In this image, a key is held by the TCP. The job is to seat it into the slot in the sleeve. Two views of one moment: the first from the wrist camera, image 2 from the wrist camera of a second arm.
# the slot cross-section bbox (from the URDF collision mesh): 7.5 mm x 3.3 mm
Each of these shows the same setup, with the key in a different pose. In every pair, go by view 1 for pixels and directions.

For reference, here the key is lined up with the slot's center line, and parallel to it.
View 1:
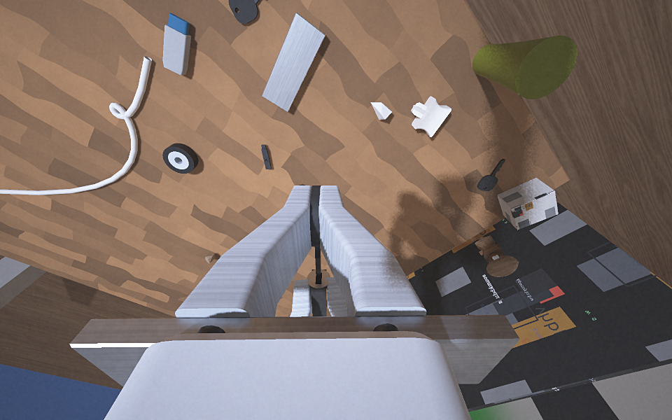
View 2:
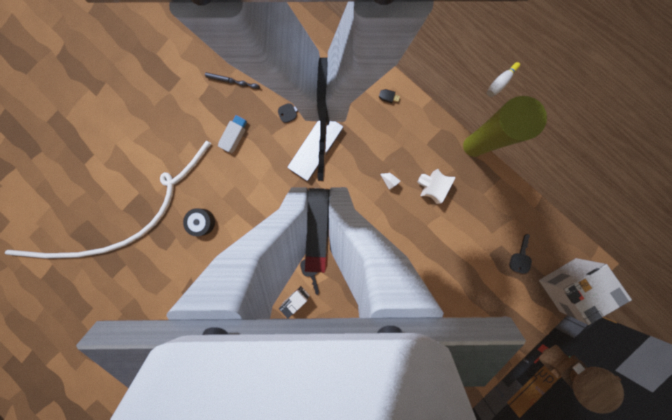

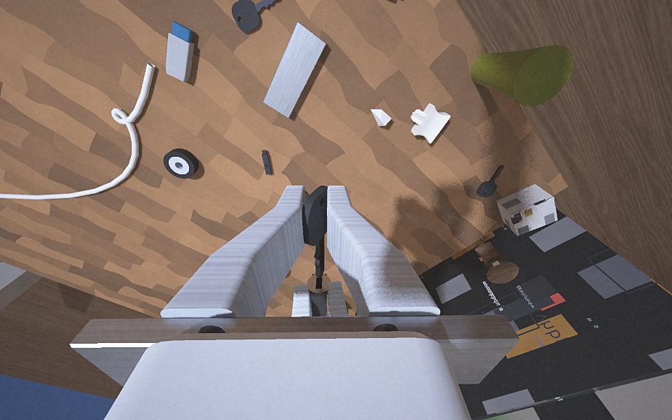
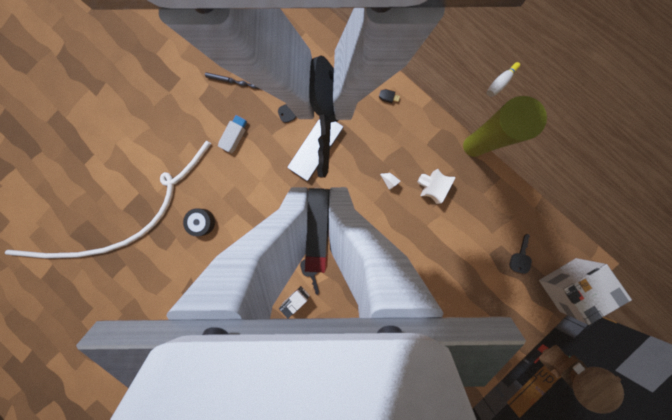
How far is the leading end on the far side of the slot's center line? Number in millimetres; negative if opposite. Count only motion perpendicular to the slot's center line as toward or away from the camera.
0

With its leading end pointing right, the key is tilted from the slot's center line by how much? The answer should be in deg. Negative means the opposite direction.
0

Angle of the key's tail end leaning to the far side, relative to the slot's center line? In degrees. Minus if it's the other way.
+2

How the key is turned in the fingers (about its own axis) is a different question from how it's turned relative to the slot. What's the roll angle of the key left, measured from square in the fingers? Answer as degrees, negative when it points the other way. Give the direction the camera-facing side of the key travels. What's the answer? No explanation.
+25
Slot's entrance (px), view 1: (319,283)
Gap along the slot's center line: 5 mm

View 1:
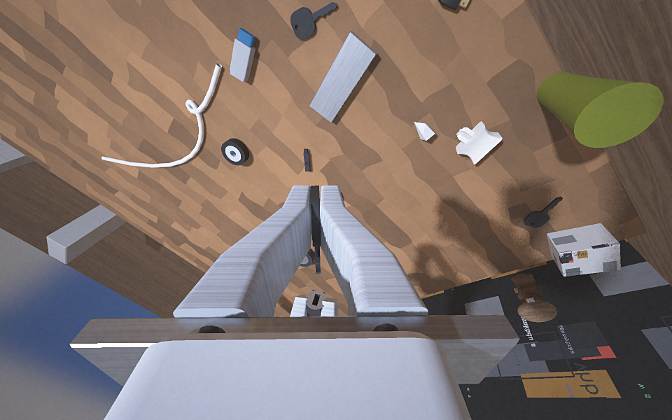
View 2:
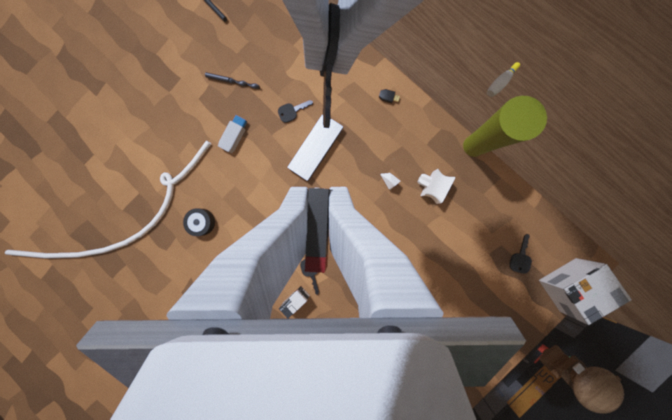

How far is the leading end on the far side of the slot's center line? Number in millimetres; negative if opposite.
0

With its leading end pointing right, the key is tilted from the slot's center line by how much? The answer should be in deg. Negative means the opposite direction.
+1

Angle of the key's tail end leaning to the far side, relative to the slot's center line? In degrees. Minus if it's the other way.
+2

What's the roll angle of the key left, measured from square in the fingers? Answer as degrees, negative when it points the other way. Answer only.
-4
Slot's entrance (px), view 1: (316,299)
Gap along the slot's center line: 27 mm

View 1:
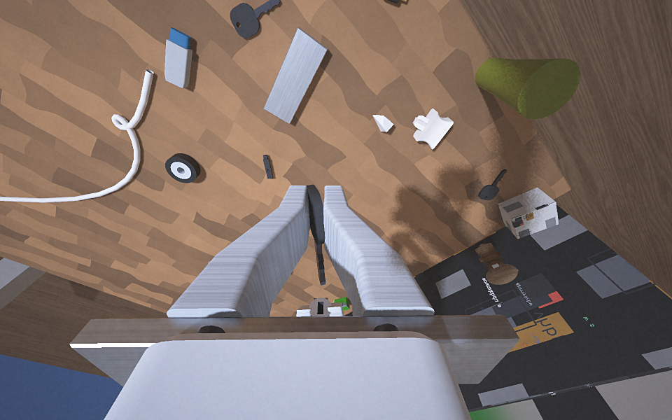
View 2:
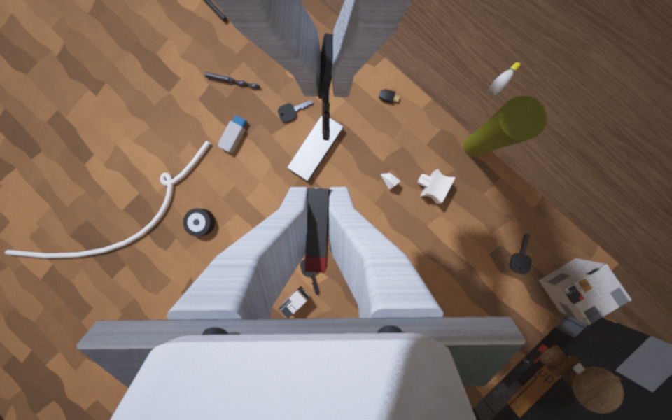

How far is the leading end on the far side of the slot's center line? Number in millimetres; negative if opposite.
0

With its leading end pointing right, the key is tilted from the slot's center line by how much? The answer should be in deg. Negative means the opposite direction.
+4

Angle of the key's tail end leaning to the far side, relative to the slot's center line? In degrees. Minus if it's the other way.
+13

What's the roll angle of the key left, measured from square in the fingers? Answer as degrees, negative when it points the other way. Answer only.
-15
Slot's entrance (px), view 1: (320,307)
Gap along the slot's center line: 22 mm

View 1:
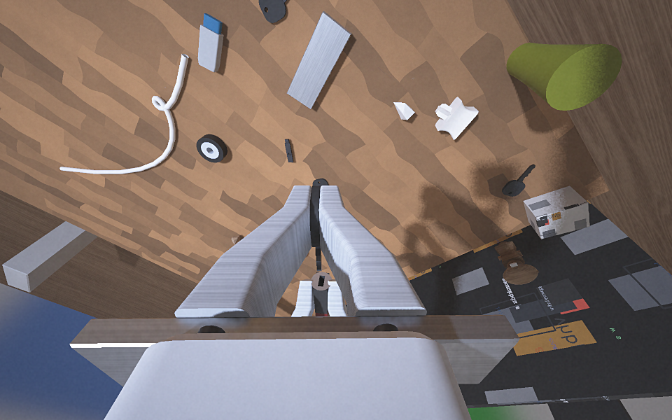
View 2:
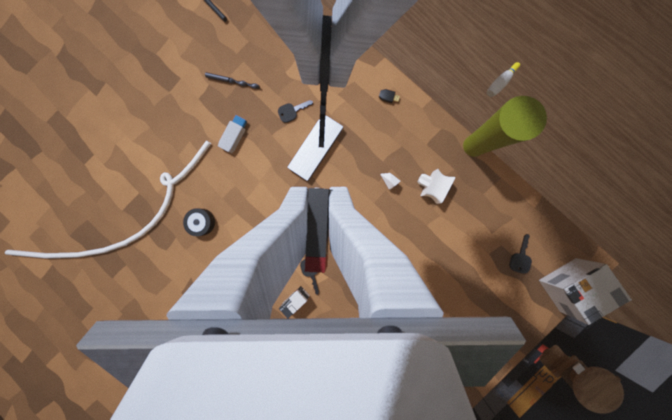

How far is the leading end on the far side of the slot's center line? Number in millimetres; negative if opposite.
-5

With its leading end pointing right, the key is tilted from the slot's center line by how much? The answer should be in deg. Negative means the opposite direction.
0

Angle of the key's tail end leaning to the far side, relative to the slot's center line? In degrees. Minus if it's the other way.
0

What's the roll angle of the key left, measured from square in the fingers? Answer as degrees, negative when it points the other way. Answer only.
0
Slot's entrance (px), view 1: (321,280)
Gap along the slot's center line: 17 mm
